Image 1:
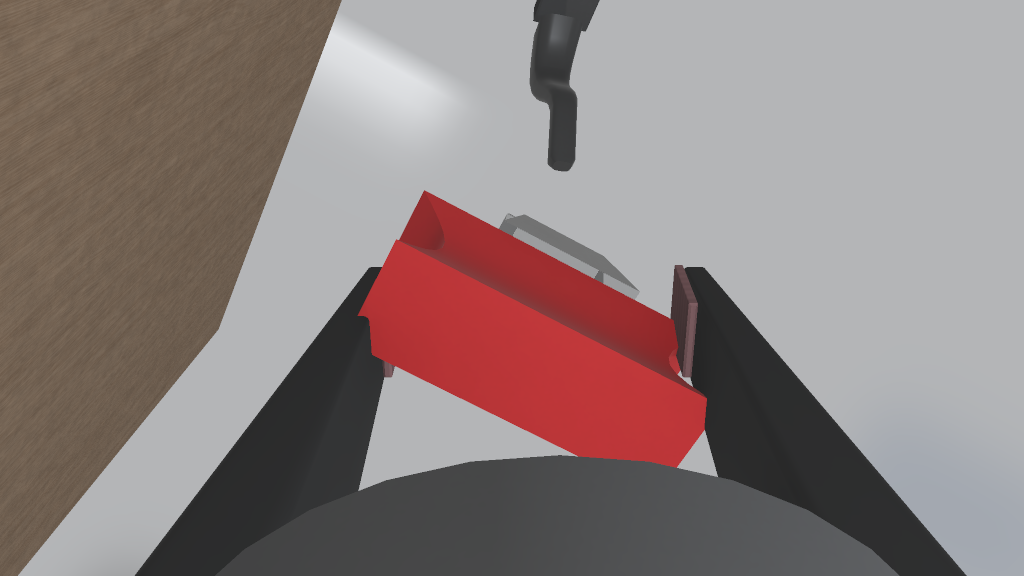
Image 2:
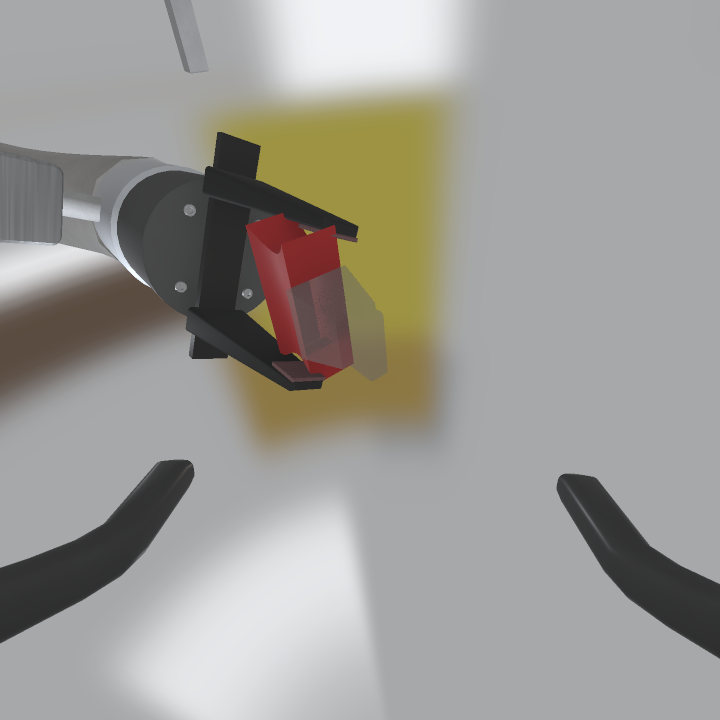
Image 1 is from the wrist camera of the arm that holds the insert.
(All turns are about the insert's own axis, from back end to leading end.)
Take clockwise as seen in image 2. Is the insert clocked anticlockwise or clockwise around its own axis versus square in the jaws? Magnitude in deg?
Anticlockwise, 28 deg
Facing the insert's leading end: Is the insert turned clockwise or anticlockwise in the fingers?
Anticlockwise
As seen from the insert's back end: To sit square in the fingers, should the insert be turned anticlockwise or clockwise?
Anticlockwise
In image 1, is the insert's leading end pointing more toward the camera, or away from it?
Away
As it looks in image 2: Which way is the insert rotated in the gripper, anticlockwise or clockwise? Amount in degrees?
Anticlockwise, 28 deg
